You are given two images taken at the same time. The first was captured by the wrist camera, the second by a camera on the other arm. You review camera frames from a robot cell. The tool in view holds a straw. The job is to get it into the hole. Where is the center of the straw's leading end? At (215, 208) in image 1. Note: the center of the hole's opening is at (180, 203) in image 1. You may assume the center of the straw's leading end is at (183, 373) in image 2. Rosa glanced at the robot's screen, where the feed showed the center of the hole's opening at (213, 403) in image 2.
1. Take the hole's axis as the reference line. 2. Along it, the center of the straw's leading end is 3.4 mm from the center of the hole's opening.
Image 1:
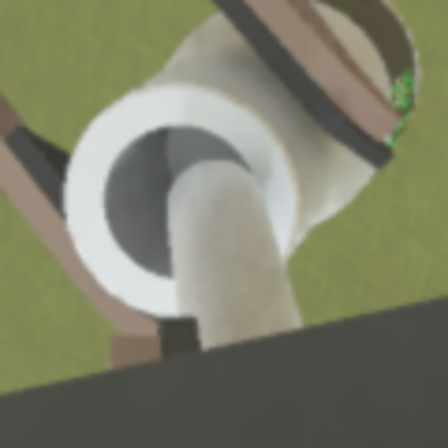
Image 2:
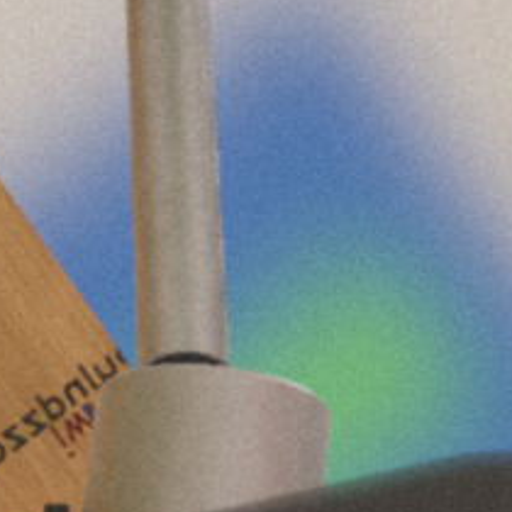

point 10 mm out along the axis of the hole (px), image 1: (158, 223)
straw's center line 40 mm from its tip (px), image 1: (238, 319)
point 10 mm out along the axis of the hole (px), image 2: (224, 298)
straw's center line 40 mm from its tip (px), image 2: (168, 19)
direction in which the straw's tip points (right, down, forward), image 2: [0.01, 0.92, -0.40]
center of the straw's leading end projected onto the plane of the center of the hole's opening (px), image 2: (179, 408)
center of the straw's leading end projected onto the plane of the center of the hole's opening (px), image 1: (222, 201)

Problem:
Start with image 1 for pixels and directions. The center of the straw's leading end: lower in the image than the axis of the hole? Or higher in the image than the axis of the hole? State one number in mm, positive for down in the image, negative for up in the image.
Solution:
-0.3

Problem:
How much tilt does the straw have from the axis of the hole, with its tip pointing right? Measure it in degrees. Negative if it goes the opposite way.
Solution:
-12

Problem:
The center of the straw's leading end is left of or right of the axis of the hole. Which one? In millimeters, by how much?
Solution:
right, 3.7 mm

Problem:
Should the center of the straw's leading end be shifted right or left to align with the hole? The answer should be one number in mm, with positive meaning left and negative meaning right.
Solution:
3.7

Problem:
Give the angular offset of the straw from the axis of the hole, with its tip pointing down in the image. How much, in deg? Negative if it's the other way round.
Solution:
-1

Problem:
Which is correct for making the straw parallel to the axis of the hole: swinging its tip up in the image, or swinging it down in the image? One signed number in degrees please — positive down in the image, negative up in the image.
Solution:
1

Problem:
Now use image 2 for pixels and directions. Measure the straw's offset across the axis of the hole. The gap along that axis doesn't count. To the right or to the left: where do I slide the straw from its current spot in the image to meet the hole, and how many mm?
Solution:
To the right, 2.9 mm

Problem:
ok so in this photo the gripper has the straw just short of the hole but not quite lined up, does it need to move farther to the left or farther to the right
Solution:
farther to the right
